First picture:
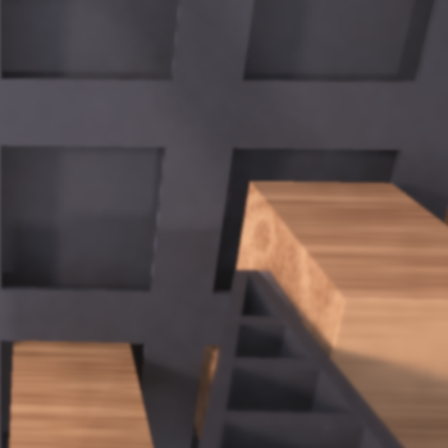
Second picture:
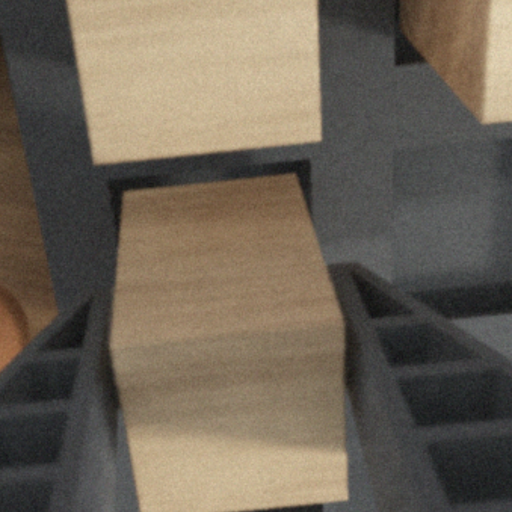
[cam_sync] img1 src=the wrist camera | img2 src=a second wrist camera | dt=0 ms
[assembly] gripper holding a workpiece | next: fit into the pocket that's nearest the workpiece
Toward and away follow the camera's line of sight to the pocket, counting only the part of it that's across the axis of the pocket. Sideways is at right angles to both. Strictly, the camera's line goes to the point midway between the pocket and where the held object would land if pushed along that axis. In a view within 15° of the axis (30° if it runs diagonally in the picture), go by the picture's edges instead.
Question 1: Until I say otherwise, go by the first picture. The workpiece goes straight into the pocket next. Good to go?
Yes. It's lined up and straight, so guide it straight in.
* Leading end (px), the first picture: [307, 244]
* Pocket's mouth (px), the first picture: [302, 225]
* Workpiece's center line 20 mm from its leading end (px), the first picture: [344, 289]
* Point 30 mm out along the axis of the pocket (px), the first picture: [359, 291]
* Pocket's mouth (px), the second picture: [217, 260]
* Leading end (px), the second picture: [217, 259]
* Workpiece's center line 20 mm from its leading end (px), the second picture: [223, 316]
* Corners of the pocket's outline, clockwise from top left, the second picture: [106, 179], [310, 158], [317, 333], [134, 352]
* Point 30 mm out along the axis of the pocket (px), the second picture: [226, 348]
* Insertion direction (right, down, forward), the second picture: [-0.04, -0.54, 0.84]
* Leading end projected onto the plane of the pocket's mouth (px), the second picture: [216, 247]
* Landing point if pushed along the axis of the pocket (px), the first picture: [300, 236]
